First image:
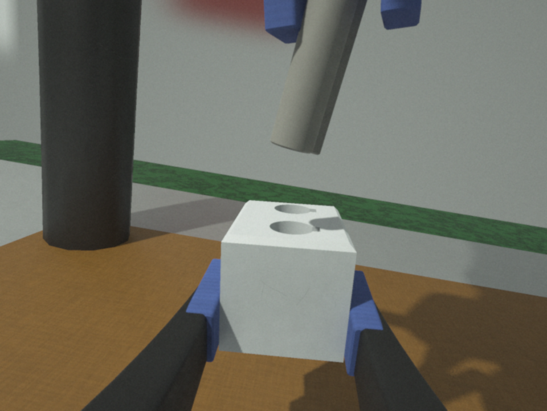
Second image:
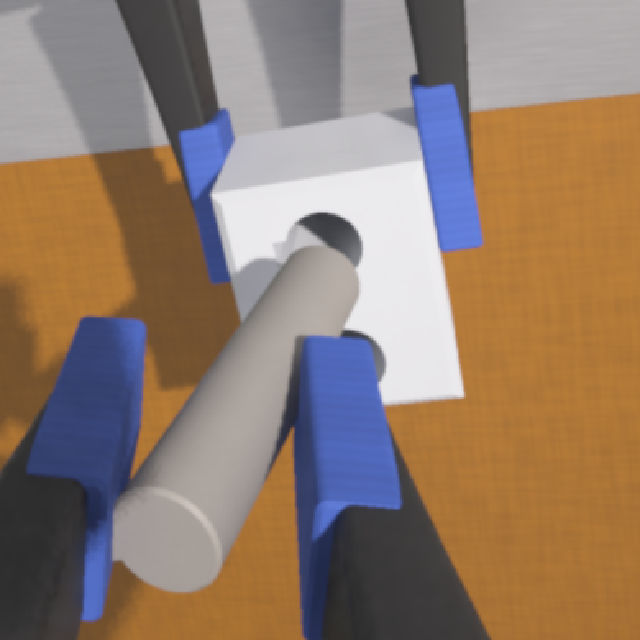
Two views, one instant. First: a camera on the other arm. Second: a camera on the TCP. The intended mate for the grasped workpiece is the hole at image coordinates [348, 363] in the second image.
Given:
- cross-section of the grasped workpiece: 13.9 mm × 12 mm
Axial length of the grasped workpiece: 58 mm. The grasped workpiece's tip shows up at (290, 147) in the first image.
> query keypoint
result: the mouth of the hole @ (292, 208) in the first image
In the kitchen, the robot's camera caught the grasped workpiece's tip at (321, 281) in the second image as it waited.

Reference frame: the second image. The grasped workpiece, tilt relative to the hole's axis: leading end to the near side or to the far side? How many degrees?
Near side, 2 deg
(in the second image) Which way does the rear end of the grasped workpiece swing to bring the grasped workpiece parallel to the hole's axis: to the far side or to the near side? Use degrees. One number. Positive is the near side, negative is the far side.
2
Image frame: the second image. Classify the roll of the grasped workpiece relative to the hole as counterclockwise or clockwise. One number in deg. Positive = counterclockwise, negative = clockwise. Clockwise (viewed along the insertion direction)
12
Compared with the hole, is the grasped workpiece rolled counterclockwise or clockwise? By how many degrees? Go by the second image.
Counterclockwise, 12 deg
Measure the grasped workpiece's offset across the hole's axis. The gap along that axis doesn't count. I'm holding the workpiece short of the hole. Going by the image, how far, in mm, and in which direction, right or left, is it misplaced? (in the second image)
5.3 mm, left
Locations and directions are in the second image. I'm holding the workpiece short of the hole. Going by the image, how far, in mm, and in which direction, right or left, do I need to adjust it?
5.3 mm, right
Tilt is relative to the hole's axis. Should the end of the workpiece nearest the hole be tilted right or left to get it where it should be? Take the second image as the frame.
left
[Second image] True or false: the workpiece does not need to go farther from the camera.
False
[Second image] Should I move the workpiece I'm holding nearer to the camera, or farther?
I should move it farther.
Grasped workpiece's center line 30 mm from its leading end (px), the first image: (324, 29)
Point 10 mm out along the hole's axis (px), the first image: (294, 181)
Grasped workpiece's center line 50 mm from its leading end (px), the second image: (194, 489)
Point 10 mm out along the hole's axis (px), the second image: (346, 393)
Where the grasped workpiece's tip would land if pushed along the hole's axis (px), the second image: (328, 220)
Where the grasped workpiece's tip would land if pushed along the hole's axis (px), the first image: (285, 231)
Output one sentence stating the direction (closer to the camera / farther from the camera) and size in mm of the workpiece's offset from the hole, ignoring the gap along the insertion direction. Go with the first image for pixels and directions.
The workpiece is 27.3 mm closer to the camera.
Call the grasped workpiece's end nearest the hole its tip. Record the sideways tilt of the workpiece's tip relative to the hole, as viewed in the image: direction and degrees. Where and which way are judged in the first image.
Left, 12°
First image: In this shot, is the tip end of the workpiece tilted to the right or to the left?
It's tilted to the left.
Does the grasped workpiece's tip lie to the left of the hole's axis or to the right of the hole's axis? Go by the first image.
Left
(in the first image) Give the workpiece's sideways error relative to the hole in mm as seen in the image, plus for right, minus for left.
-1.9 mm
